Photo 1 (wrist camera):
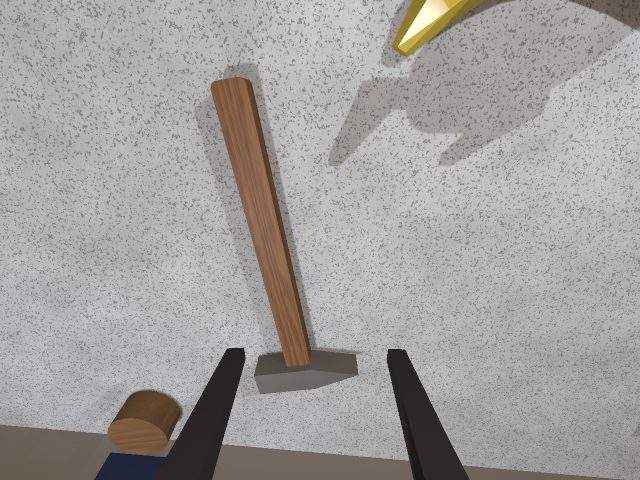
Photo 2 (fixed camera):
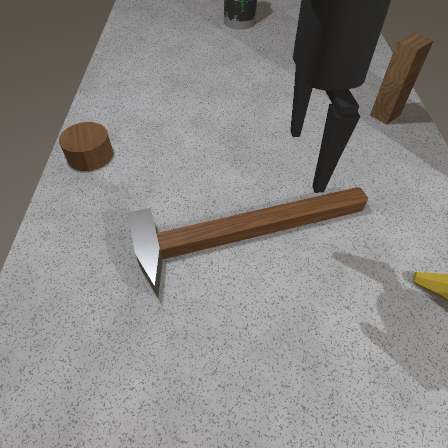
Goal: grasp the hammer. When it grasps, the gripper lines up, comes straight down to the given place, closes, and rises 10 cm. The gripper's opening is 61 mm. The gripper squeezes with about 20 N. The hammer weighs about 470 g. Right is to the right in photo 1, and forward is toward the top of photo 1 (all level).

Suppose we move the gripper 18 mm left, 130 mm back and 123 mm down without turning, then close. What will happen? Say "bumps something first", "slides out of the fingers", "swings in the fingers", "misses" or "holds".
holds

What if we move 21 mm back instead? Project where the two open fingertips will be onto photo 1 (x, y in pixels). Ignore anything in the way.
[249, 387] and [382, 388]

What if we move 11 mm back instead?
[247, 371] and [384, 372]

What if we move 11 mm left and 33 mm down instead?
[239, 305] and [354, 306]

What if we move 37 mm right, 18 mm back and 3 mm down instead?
[331, 378] and [463, 379]

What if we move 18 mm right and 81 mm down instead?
[299, 261] and [390, 261]

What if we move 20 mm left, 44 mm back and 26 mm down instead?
[228, 376] and [335, 377]

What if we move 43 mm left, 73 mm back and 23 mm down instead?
[195, 412] and [296, 413]

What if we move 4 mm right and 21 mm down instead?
[263, 321] and [387, 322]
